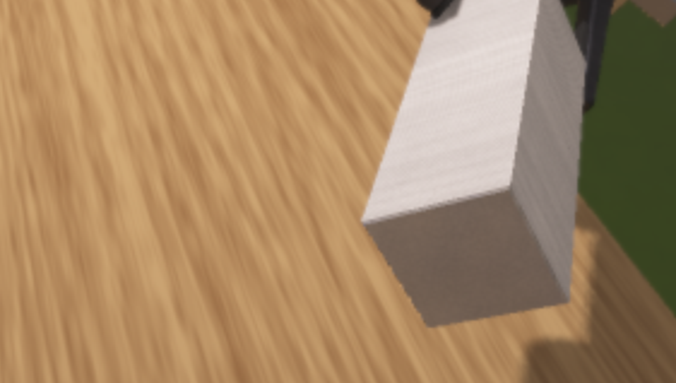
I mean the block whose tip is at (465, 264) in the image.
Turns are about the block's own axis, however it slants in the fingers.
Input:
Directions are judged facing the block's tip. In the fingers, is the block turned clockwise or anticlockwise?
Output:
clockwise
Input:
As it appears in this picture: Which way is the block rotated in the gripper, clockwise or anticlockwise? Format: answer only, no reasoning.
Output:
clockwise
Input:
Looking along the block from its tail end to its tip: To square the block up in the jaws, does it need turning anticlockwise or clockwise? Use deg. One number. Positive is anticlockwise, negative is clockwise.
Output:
-29
